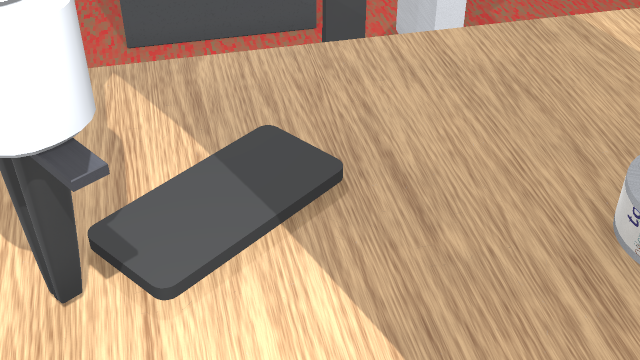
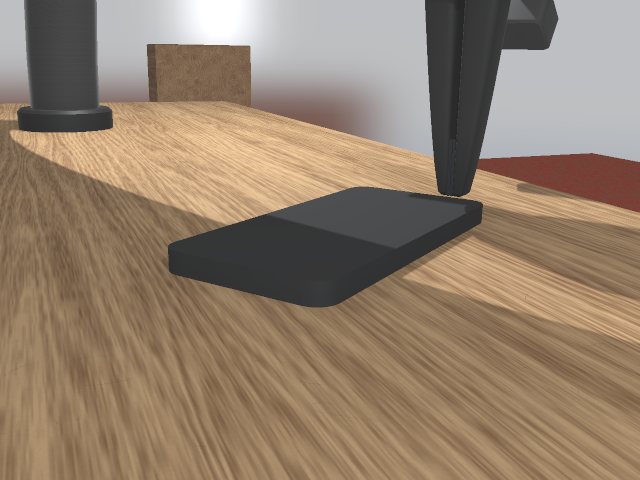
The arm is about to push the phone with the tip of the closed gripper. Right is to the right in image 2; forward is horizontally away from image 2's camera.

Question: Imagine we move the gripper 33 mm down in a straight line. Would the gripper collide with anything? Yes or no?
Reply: Yes
